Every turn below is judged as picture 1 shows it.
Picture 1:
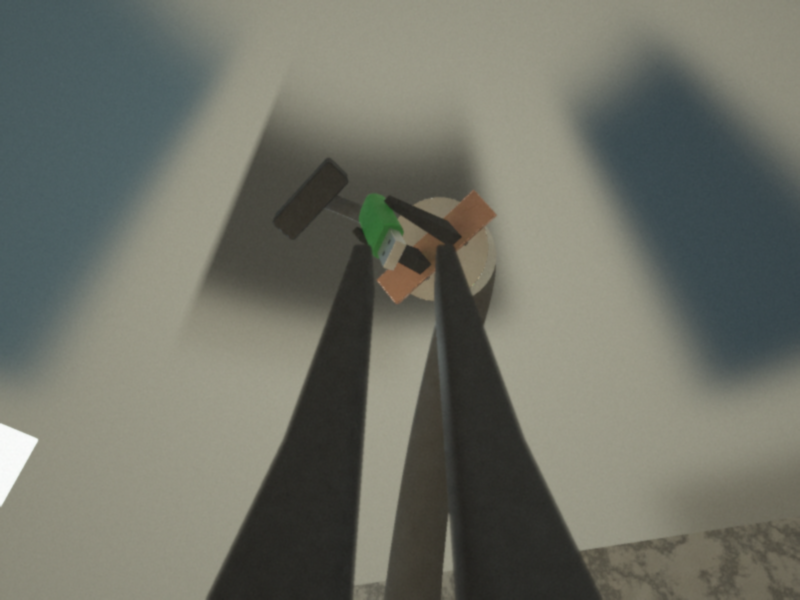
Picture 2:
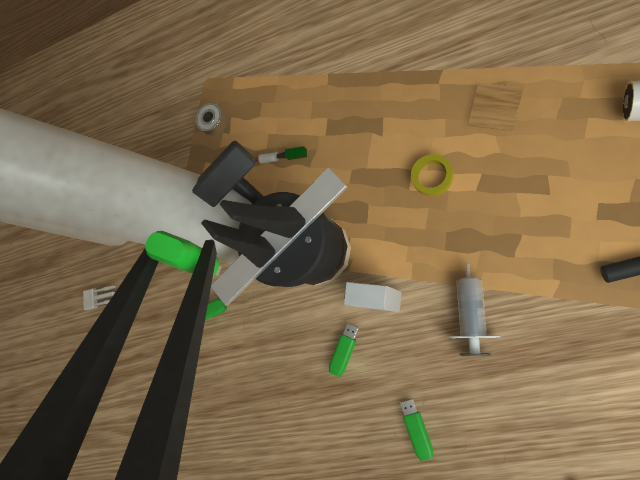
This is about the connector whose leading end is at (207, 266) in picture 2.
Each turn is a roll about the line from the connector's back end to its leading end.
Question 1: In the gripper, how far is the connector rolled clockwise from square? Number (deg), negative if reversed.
-22.1
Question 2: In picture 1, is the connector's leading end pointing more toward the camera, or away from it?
Toward
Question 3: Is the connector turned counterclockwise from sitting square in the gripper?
Yes
